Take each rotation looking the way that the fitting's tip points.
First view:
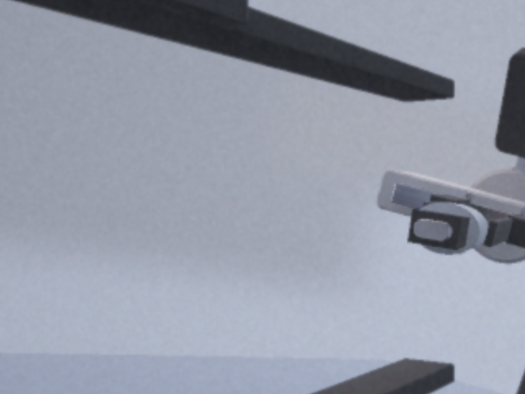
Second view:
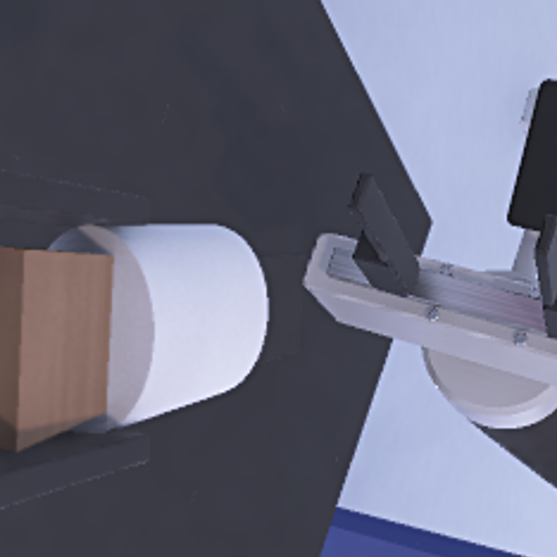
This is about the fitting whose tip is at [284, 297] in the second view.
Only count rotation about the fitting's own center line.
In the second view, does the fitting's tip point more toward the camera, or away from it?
Away
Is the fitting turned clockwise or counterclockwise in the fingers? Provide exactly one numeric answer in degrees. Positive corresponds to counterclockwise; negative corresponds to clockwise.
-6
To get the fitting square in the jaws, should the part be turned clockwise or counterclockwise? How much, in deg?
6° counterclockwise
